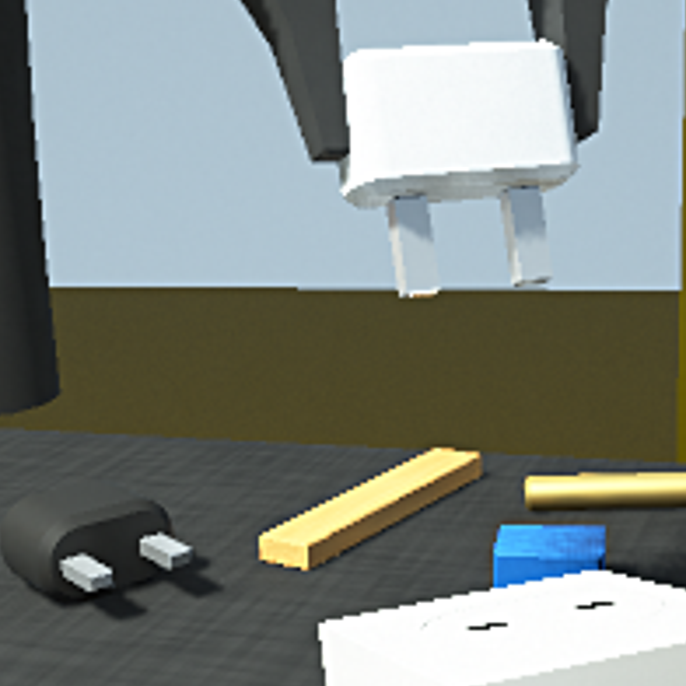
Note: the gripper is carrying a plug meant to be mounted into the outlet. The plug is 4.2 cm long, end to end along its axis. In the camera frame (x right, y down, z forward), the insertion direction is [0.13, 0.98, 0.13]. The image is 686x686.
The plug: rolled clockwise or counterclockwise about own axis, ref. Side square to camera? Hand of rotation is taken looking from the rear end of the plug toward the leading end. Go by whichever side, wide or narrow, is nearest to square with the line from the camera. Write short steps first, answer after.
Across its leading end, its midline runs from [403, 297] to [548, 282]
Square to the camera, that would run from [398, 302] to [556, 276]
So it's rolled about 25° counterclockwise
=> Counterclockwise

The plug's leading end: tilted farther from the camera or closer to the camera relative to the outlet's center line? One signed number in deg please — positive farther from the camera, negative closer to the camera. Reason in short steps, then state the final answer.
If it were straight, the plug would be seen about 90° from end-on
It's seen about 98° from end-on
Its rear end leans 98 - 90 = 8° farther from the camera, so its leading end points closer to the camera
=> -8

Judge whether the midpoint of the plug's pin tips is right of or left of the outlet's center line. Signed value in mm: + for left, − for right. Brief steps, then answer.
Leading end at [477, 289], outlet at [541, 615]
Gap along the axis ≈ 60.4 mm
Pushed straight in, it lands at [514, 619]
Its miss has a component of 27.5 px left
Scale that way ≈ 5.52 px/mm
Offset = 27.5 / 5.52 = 5.0 mm
=> +5.0

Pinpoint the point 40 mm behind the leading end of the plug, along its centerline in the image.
[445, 67]

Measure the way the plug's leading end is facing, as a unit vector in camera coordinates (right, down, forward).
[0.14, 0.99, 0.00]

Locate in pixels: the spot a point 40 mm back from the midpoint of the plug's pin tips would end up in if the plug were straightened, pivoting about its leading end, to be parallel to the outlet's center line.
[451, 60]
